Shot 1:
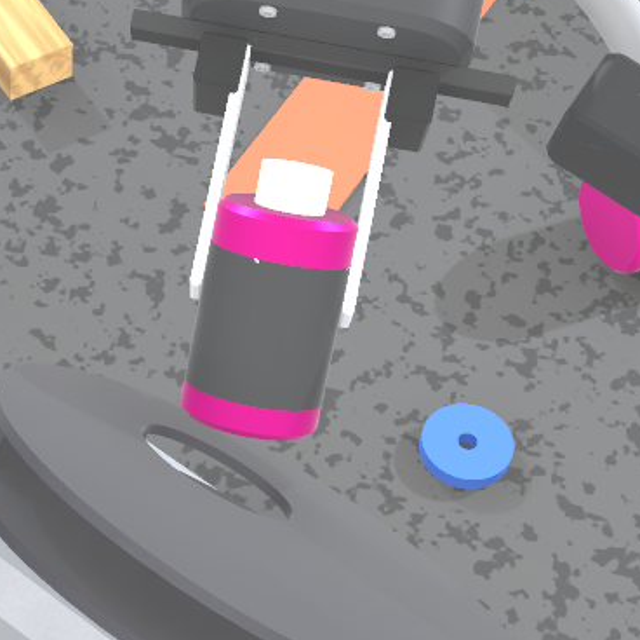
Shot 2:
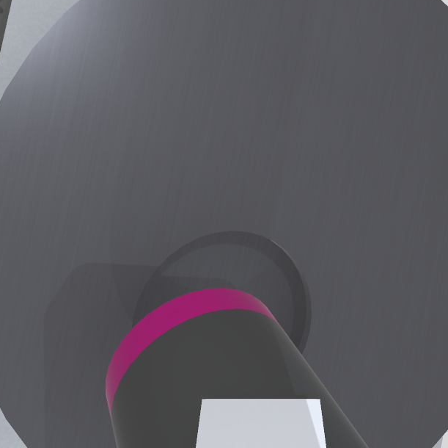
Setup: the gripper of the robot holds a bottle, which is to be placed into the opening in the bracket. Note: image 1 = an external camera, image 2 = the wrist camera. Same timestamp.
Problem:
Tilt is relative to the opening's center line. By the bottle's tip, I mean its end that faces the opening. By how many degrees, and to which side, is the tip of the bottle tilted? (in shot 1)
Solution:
19° to the right
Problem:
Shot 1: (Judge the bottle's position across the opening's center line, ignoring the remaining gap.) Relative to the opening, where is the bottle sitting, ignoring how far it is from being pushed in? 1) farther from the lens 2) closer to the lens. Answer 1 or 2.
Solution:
1
